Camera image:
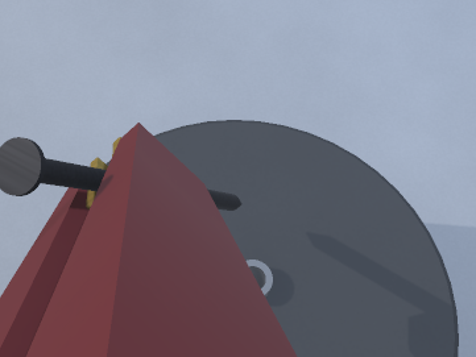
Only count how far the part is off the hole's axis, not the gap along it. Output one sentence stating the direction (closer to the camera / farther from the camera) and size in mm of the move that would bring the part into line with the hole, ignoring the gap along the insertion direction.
Move it 12.2 mm closer to the camera.
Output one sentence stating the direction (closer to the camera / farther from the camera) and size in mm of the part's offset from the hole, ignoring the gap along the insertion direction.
The part is 12.2 mm farther from the camera.
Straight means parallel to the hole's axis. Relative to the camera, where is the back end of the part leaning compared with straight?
Toward the camera
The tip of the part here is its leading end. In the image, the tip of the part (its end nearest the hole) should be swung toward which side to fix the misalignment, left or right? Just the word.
left
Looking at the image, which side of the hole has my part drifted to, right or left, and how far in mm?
Left, 6.3 mm
